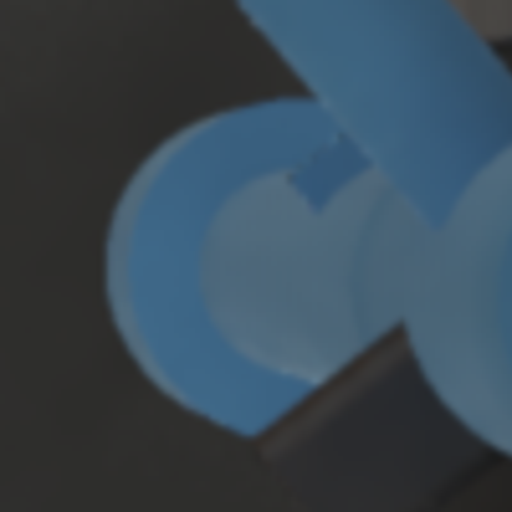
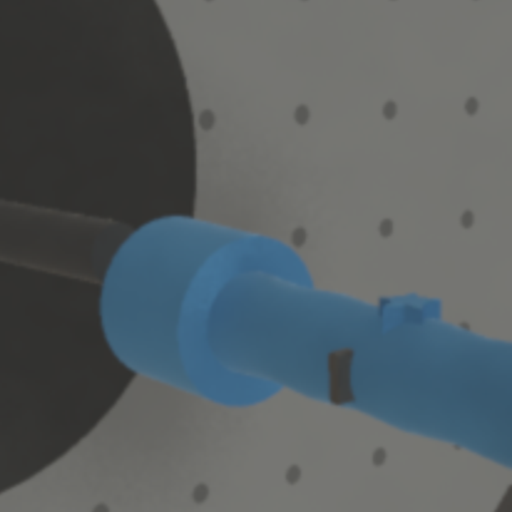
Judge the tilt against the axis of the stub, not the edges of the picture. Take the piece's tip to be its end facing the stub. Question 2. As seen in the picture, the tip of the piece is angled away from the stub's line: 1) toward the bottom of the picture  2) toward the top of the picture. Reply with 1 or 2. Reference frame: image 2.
2

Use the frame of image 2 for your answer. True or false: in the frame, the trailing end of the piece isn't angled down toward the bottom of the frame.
False

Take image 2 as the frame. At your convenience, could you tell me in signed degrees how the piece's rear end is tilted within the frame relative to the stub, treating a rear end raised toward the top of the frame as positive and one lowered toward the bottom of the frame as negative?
-2°

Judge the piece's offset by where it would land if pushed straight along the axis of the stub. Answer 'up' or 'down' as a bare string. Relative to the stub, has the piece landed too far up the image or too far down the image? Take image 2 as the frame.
down

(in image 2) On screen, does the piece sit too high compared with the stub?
No

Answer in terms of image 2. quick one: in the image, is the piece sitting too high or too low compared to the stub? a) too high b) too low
b

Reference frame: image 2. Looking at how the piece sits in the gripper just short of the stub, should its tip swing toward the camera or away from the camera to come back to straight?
Its tip should swing 3° toward the camera.

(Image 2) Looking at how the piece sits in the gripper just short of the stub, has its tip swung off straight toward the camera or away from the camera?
Its tip has swung 3° away from the camera.
